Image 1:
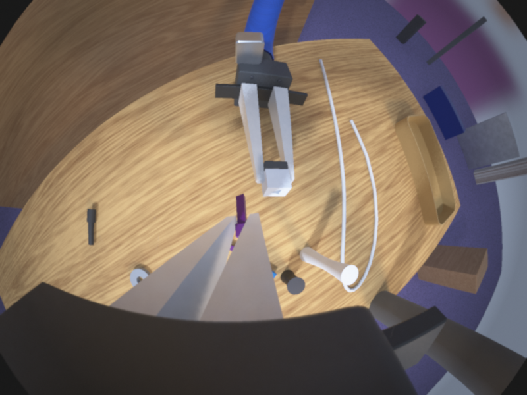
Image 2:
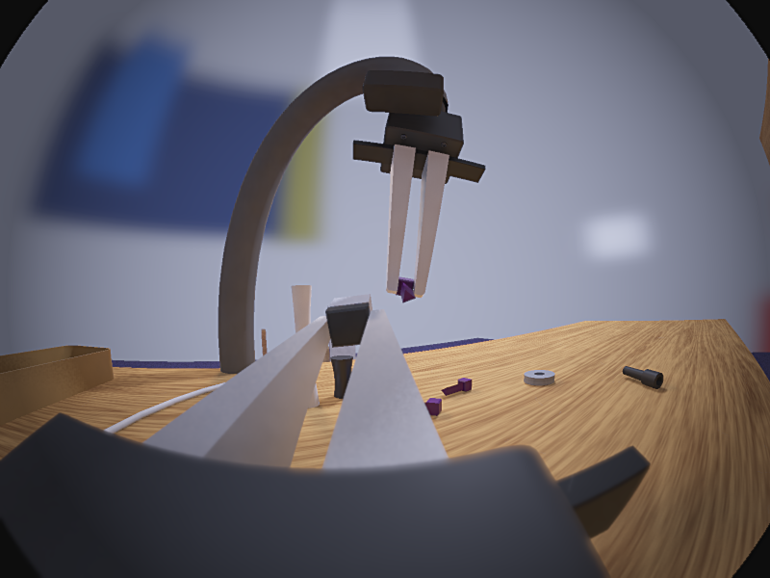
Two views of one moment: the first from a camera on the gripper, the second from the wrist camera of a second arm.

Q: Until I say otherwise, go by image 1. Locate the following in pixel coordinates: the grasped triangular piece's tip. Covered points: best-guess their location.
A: (241, 195)
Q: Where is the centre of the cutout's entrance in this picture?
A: (276, 192)
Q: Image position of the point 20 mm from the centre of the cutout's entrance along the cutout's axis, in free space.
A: (279, 213)
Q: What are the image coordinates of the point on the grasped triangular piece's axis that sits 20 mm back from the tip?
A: (243, 219)
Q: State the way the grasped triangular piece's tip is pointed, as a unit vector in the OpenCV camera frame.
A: [-0.10, -0.93, 0.34]
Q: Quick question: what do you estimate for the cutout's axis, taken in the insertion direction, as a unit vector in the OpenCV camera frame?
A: [-0.10, -0.93, 0.34]
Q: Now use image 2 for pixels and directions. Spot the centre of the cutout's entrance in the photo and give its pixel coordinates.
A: (354, 312)
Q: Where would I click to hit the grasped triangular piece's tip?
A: (407, 297)
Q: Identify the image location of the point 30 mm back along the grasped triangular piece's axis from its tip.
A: (404, 286)
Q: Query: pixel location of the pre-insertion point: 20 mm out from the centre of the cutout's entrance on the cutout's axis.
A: (357, 303)
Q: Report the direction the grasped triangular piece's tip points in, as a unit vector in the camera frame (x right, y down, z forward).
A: [0.01, 0.22, -0.97]
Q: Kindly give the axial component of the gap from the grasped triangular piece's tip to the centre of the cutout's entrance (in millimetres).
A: 4.4 mm
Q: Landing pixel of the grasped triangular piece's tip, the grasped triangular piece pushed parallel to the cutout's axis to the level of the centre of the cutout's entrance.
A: (408, 298)
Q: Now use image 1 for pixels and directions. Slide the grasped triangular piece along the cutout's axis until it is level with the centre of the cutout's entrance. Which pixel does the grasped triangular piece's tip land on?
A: (241, 190)
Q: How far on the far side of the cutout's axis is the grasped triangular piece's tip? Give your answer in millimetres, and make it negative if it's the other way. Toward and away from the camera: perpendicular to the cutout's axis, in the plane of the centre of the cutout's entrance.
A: -11.2
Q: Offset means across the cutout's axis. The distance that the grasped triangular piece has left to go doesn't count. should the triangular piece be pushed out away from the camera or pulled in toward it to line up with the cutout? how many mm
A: pushed out away from the camera, 11.2 mm
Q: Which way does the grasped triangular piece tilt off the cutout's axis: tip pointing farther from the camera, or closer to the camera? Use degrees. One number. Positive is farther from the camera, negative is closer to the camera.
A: 0
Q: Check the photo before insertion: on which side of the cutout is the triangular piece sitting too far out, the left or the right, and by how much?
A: The left, 30.0 mm
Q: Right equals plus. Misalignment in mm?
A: -30.0 mm
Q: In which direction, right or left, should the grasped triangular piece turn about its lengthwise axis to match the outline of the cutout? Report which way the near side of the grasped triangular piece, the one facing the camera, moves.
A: right
